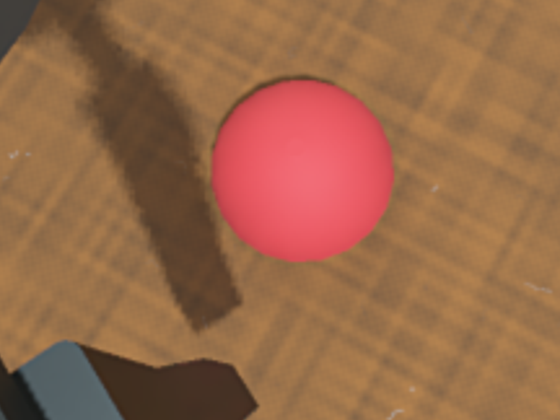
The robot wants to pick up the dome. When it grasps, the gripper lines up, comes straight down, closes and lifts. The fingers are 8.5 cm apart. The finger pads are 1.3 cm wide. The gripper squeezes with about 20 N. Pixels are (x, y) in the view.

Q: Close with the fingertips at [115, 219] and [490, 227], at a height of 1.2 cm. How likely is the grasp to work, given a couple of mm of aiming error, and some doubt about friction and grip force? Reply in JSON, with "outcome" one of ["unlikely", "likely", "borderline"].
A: {"outcome": "unlikely"}
